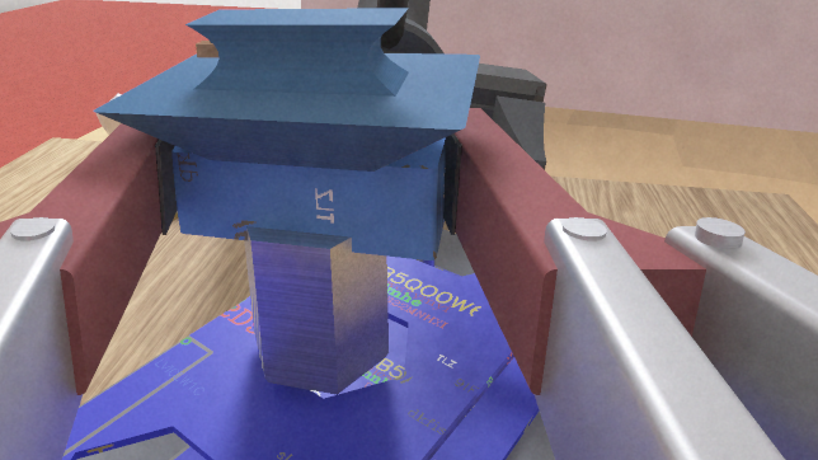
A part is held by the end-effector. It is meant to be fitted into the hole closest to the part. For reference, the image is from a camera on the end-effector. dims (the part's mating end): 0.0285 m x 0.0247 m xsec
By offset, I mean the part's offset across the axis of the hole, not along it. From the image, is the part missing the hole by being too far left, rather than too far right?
Yes
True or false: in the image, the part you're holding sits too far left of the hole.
True
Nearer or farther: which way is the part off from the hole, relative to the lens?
Nearer
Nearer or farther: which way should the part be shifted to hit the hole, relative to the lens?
Farther
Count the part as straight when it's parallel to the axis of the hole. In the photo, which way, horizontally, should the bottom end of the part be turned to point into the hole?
Left
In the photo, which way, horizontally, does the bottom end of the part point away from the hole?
Right
